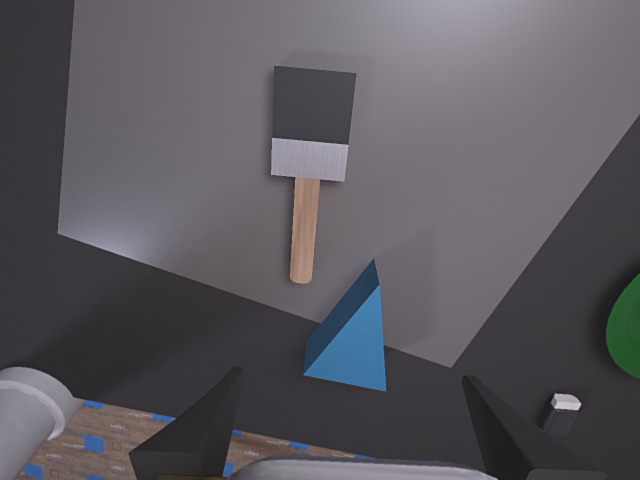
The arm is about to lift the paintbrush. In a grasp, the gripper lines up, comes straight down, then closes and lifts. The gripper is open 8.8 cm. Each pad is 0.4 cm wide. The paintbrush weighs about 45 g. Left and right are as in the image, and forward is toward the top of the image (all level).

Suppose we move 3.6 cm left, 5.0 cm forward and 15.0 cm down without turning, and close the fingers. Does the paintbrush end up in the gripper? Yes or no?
Yes

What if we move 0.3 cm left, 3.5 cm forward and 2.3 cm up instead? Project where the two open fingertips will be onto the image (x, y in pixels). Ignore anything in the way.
(204, 341) and (496, 351)

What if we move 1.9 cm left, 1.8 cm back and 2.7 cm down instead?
(221, 355) and (398, 362)
